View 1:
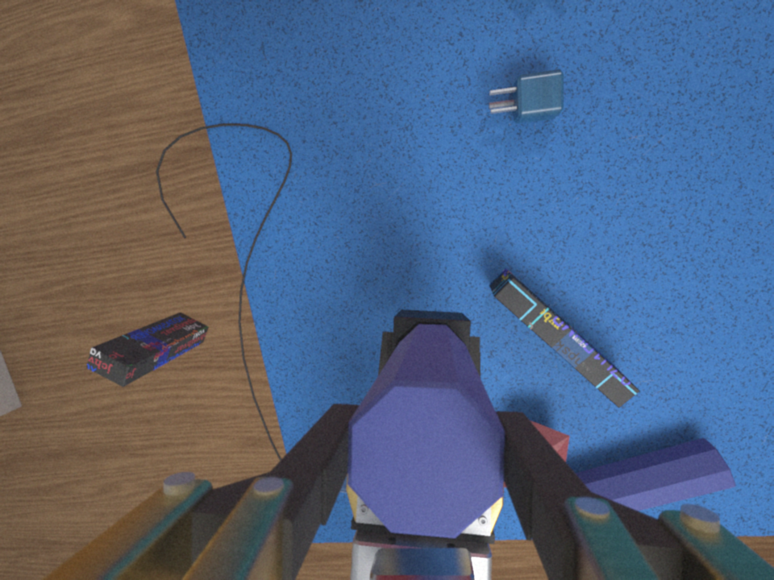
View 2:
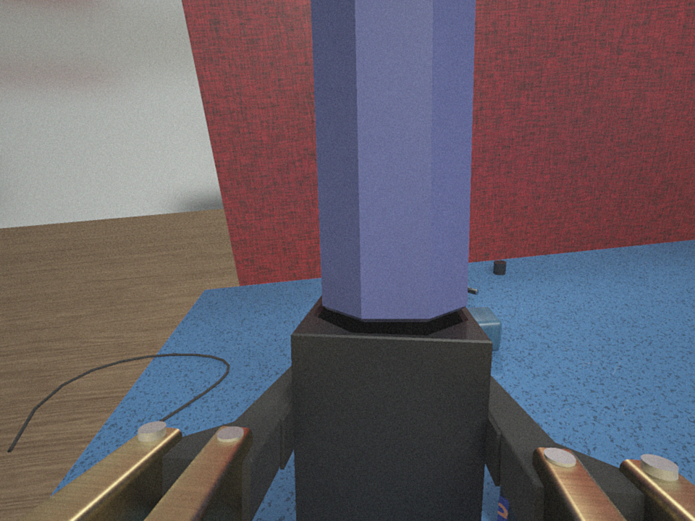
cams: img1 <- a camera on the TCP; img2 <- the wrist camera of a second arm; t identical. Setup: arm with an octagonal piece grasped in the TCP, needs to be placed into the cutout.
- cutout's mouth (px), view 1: [430, 357]
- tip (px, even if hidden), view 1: [431, 357]
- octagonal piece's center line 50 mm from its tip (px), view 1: [430, 378]
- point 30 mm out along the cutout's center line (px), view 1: [430, 368]
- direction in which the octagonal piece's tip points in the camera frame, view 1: [0.11, -0.02, 0.99]
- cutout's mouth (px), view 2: [389, 308]
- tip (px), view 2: [392, 301]
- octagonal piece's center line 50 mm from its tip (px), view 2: [391, 115]
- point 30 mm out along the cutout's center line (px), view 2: [390, 200]
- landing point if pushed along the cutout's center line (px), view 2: [392, 308]
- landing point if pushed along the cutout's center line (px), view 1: [431, 356]
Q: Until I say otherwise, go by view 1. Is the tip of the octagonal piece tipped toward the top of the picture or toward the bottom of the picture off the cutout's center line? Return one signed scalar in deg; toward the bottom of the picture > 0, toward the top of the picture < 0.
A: 0
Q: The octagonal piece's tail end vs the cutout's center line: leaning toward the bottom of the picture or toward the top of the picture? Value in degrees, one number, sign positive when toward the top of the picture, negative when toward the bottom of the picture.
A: 0
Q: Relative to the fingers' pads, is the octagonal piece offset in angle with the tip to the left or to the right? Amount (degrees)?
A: right, 1 degree
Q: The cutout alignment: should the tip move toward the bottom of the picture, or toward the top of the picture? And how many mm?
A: down, 0.3 mm
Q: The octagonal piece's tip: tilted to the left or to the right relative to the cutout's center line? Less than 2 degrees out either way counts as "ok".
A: ok
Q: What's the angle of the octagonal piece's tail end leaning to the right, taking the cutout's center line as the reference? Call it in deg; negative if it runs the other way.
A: -1
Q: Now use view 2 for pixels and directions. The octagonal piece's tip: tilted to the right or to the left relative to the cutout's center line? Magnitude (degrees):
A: right, 1 degree
